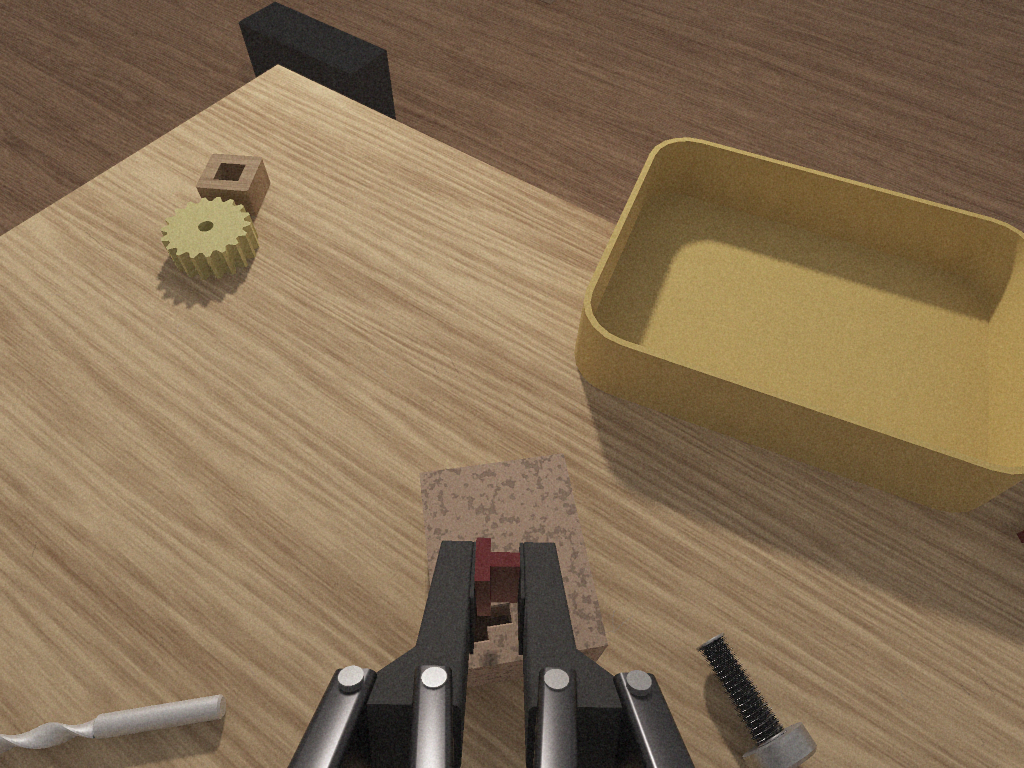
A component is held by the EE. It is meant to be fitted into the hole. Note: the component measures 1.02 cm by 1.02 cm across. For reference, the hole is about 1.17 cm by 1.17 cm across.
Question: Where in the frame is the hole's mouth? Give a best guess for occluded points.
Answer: (489, 616)
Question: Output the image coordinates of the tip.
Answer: (497, 596)
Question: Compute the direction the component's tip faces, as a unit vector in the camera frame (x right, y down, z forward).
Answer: [-0.02, 0.59, 0.81]
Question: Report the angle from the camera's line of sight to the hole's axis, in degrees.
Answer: 14°
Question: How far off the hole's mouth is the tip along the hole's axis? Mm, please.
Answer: Can't tell exactly when looking along the axis: probably 3 to 23 mm. A side view would help.
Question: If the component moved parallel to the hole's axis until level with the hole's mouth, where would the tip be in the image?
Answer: (497, 606)
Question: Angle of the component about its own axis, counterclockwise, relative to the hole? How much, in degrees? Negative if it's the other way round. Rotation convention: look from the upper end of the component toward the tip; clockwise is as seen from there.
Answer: -10
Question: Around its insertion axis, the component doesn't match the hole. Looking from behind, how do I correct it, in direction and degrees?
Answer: Counter-clockwise by 10°
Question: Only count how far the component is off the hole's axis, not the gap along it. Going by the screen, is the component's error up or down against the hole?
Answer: The error is up on the screen.
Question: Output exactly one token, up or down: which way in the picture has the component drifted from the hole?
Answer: up
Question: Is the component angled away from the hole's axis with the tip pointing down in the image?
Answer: Yes
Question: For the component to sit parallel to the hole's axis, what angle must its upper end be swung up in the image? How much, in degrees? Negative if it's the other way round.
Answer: -3
